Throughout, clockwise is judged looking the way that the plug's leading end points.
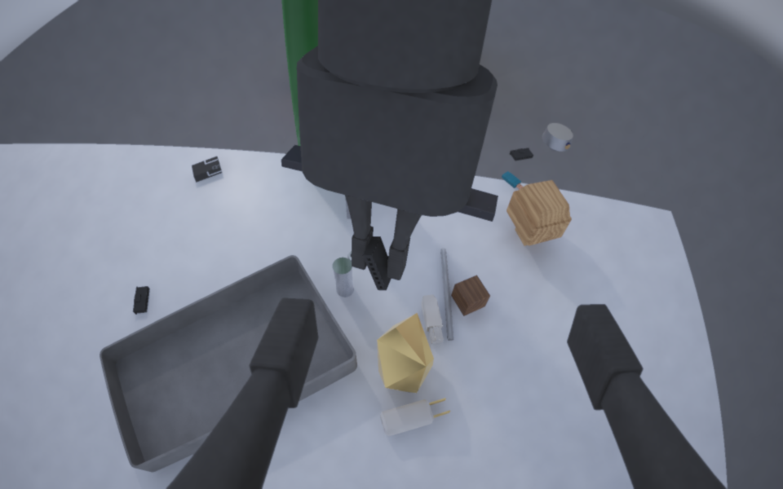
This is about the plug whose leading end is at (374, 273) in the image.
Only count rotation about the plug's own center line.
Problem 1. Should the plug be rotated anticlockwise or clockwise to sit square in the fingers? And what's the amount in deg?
21.0° anticlockwise

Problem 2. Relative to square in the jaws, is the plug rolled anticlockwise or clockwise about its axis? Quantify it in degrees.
21.0° clockwise

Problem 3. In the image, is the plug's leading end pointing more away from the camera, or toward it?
Toward
